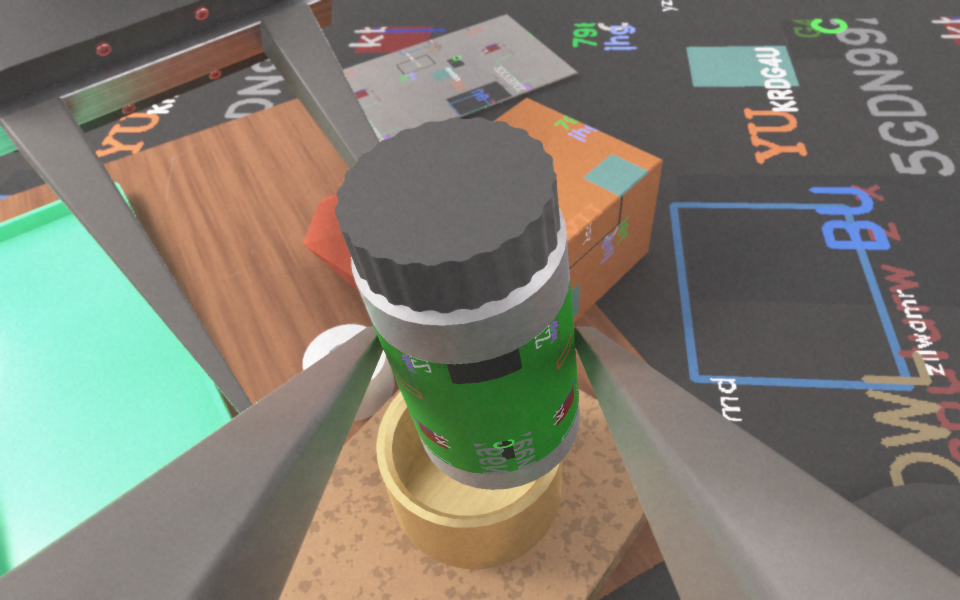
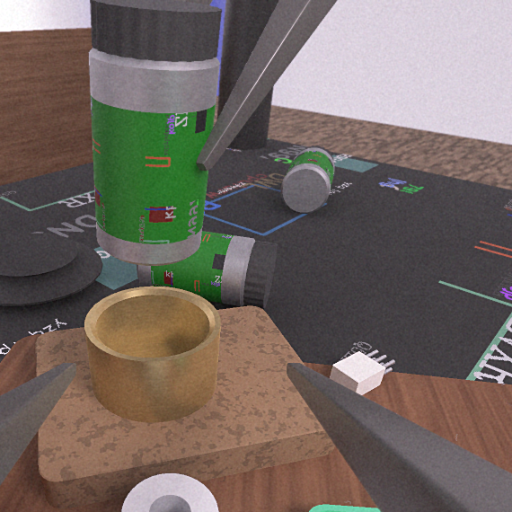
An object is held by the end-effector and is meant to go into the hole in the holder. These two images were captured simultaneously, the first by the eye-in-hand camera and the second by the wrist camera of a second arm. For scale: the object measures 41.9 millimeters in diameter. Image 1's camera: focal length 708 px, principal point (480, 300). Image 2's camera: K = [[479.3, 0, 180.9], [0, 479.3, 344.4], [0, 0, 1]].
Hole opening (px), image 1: (469, 437)
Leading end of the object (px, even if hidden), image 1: (499, 418)
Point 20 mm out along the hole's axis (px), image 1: (463, 401)
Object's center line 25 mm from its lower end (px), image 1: (486, 363)
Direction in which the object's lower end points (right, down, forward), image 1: [0.15, 0.65, 0.75]
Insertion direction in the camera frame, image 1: [0.07, 0.65, 0.76]
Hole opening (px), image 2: (153, 319)
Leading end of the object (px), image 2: (149, 242)
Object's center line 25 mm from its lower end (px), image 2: (151, 181)
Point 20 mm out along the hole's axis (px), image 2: (151, 277)
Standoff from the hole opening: 27.9 mm
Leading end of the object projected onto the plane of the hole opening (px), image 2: (150, 301)
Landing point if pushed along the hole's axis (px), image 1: (504, 468)
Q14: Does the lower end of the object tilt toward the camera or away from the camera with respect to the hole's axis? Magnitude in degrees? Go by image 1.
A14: Toward, 1 degree
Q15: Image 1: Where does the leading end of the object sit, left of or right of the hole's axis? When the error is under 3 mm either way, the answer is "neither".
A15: Right
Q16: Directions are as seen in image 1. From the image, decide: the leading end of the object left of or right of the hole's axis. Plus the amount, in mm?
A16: Right, 9.2 mm
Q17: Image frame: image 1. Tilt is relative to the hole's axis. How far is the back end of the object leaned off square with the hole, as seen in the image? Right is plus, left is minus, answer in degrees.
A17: -4°
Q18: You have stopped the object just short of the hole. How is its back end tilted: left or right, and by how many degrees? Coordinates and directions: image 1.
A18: Left, 4°
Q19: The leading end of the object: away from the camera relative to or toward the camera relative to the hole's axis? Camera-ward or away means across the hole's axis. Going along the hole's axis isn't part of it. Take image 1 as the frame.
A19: Toward
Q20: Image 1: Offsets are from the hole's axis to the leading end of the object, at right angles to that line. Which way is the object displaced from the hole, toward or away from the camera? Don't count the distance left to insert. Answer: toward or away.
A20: toward
